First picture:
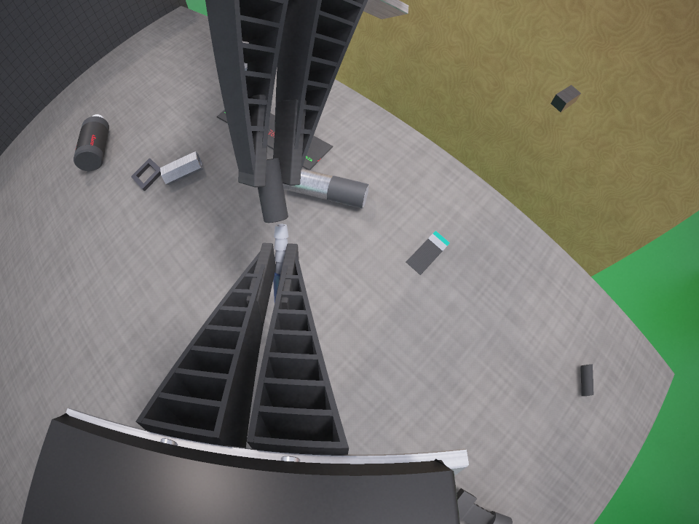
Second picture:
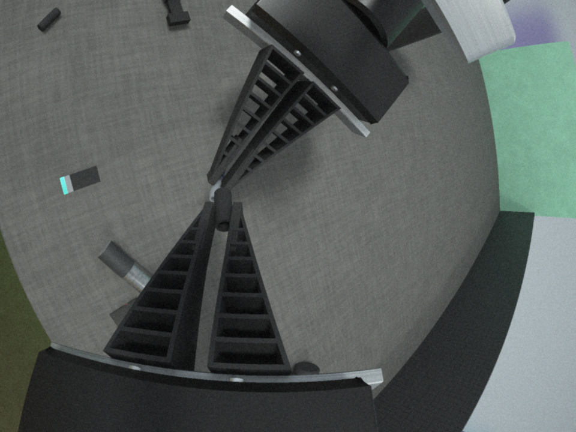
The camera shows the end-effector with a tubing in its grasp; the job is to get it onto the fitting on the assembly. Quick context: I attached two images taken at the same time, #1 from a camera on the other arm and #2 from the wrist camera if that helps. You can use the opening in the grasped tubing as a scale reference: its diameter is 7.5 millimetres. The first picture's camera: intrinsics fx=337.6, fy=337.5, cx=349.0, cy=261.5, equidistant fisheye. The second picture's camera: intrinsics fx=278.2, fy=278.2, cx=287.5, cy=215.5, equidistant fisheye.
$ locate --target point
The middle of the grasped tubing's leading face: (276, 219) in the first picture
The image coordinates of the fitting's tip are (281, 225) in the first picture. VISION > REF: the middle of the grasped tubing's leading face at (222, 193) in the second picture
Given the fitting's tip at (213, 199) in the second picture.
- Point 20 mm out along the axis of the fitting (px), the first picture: (280, 183)
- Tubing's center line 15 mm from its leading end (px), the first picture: (270, 185)
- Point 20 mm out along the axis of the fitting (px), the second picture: (209, 220)
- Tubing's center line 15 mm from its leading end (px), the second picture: (223, 211)
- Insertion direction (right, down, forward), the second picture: [-0.07, -0.69, 0.72]
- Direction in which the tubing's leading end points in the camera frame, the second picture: [-0.20, -0.75, 0.63]
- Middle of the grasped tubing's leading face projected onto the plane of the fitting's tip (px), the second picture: (223, 187)
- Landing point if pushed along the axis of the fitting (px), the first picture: (276, 232)
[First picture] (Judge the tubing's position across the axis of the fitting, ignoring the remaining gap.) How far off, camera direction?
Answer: 12 mm too close to the camera.
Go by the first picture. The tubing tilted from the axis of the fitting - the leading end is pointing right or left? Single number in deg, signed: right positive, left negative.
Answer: +9
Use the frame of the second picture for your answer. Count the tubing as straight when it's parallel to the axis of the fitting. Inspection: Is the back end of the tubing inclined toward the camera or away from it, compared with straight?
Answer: The back end is inclined 4° away from the camera.
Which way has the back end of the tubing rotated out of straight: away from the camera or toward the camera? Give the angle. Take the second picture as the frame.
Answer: Away from the camera, 4°
